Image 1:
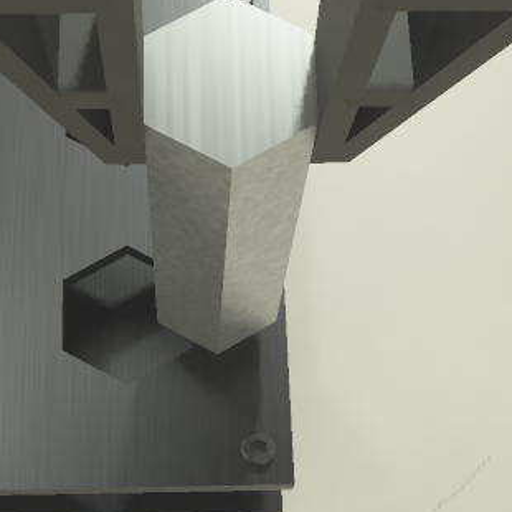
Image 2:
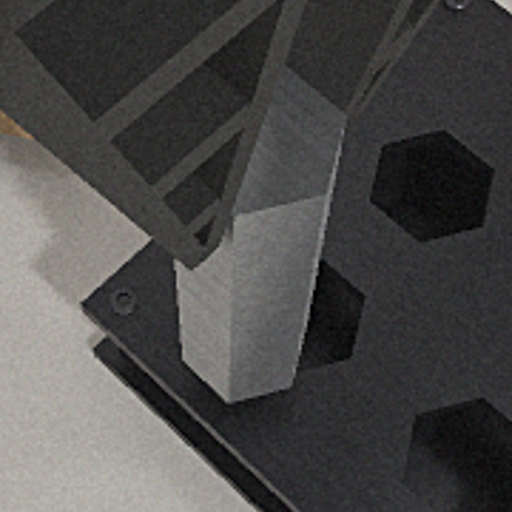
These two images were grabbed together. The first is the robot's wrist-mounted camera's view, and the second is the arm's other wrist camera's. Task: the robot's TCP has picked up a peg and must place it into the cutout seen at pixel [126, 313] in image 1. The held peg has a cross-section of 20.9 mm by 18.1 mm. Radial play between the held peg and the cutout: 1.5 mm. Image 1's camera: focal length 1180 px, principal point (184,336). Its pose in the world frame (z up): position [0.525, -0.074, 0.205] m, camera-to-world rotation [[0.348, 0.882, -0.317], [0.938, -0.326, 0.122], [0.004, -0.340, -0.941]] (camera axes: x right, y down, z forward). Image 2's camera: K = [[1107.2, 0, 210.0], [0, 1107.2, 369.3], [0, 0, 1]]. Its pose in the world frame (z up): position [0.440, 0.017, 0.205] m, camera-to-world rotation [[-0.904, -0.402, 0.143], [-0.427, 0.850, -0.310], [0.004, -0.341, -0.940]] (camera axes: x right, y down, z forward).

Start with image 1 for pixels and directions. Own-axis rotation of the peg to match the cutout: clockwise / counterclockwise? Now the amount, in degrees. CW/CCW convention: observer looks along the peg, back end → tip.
0°
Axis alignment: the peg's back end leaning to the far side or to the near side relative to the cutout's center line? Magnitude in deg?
near side, 1°
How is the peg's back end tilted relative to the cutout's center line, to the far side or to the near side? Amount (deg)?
near side, 1°
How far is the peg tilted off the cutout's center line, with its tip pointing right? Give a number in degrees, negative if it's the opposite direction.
0
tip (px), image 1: (216,289)
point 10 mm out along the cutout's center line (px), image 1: (124,290)
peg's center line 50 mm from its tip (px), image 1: (226,132)
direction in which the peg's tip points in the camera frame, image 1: [0.00, 0.32, 0.95]
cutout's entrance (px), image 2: (299,312)
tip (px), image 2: (244,344)
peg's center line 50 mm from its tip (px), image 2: (254,189)
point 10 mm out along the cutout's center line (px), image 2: (304,289)
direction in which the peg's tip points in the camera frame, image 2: [0.01, 0.36, 0.93]
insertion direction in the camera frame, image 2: [0.00, 0.34, 0.94]
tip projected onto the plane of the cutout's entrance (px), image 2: (242,366)
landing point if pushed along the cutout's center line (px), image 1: (214,313)
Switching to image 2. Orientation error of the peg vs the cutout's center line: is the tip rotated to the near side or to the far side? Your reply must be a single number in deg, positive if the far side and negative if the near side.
-1
